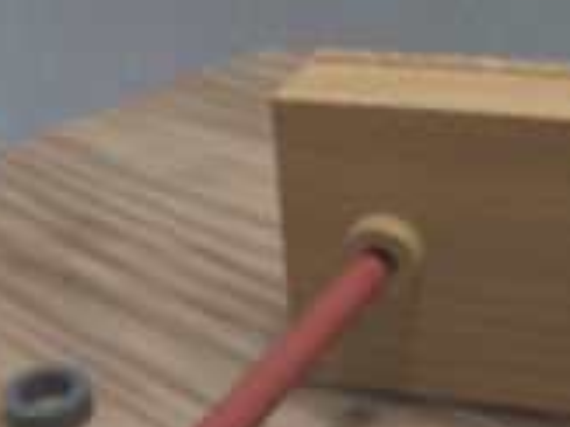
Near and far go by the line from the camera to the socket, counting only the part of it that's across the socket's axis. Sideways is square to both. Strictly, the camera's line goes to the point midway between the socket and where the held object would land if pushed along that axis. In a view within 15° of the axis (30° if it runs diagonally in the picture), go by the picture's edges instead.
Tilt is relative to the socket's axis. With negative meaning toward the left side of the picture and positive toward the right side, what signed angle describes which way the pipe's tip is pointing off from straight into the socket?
+8°

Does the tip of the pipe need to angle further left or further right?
Further left
